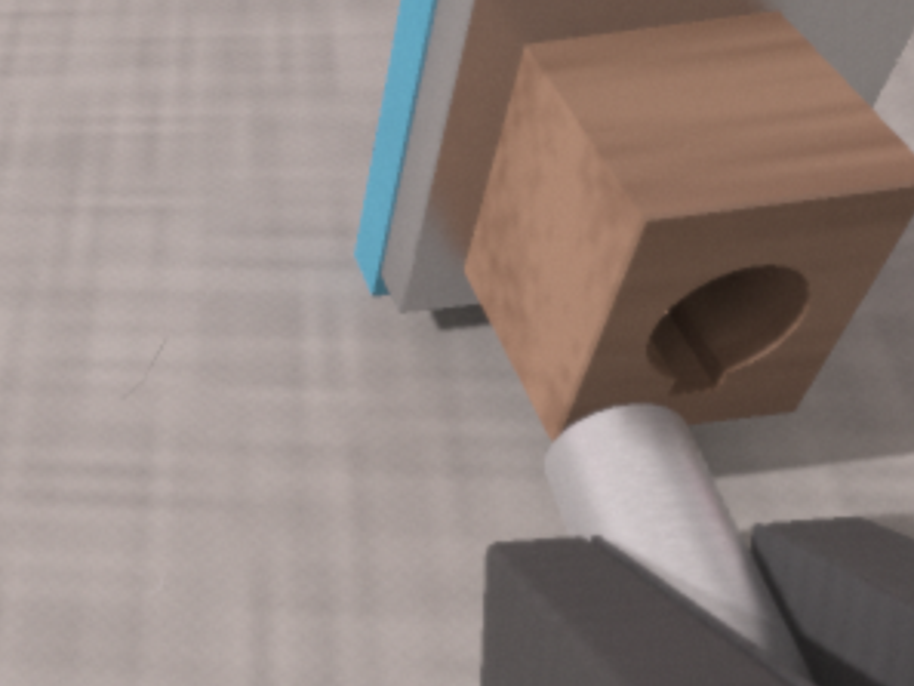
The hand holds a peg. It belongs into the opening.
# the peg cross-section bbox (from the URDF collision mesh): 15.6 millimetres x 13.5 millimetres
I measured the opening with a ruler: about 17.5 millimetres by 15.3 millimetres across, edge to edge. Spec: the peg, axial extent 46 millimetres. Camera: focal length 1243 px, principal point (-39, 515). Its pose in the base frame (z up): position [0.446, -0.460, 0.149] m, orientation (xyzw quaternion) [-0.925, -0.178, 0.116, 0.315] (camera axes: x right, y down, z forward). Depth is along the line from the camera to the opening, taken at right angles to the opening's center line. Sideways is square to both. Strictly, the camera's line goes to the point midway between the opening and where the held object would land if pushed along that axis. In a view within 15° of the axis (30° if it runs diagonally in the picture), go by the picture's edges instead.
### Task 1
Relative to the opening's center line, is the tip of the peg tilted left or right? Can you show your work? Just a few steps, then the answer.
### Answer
Tip at (614, 450)
10 mm back along its center line: (648, 528)
If it were straight, that would be at (657, 527)
The difference has a component of 7.3 px left
At about 11.57 px/mm, that's 7.3 / 11.57 = 0.6 mm
Its back end leans asin(0.6 / 10) = 3° that way, so its tip points right
Answer: right

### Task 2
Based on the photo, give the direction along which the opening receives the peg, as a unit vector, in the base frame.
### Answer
[-0.47, 0.88, 0.00]

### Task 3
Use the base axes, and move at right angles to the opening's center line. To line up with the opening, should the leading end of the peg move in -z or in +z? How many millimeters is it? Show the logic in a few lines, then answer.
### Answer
Move right ≈ 14.4 mm, along [0.72, 0.39, 0.58]
Move away from the camera ≈ 1.1 mm, along [0.51, 0.27, -0.81]
z: 14.4 × 0.58 + 1.1 × -0.81 = 7.5 mm
Answer: +z, 7.5 mm

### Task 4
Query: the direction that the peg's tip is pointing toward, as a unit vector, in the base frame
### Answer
[-0.40, 0.92, -0.01]

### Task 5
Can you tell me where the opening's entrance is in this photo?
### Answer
(727, 325)

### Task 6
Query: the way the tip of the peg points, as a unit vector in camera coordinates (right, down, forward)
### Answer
[0.00, -0.78, 0.63]

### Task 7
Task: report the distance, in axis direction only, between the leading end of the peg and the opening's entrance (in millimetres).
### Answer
8.3 mm

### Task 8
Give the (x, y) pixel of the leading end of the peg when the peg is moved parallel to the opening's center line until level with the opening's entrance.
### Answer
(582, 392)

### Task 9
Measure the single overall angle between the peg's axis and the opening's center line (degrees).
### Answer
5 degrees
